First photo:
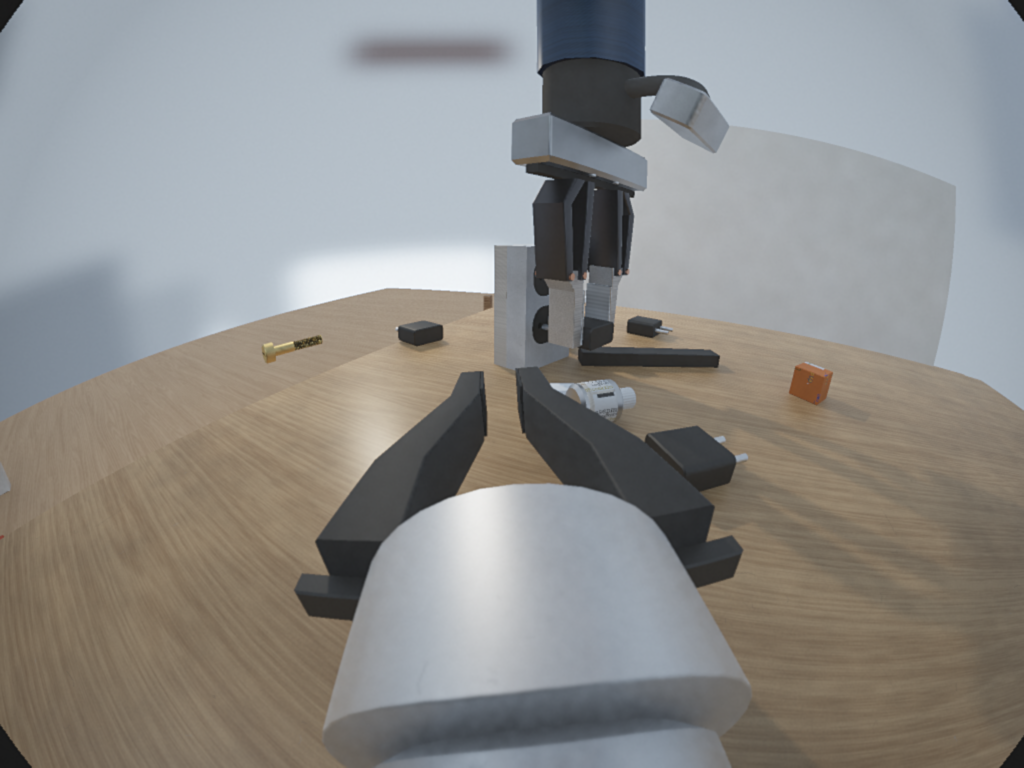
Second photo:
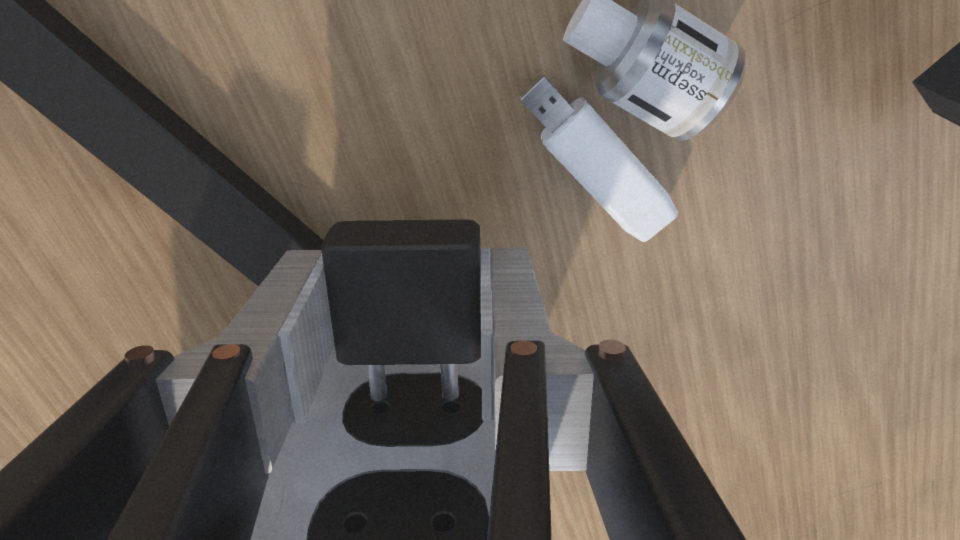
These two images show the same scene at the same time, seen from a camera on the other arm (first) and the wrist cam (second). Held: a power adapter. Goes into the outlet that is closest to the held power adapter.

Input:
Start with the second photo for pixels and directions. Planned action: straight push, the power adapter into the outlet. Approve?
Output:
Yes. It's lined up and straight, so slide it straight in.
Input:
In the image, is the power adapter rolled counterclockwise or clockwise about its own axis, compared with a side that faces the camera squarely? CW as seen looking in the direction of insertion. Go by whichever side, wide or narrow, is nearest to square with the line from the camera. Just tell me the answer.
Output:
clockwise
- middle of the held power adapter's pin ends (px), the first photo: (550, 324)
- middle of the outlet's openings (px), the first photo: (547, 324)
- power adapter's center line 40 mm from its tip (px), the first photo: (593, 333)
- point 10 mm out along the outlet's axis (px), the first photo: (557, 326)
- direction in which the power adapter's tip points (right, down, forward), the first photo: [-0.75, -0.25, 0.61]
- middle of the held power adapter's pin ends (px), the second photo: (414, 397)
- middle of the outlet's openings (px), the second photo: (415, 406)
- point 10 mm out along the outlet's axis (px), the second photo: (413, 376)
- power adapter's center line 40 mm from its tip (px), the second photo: (404, 262)
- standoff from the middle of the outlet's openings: 3 mm
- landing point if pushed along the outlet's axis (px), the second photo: (415, 406)
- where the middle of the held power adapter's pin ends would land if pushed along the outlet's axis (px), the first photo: (547, 324)
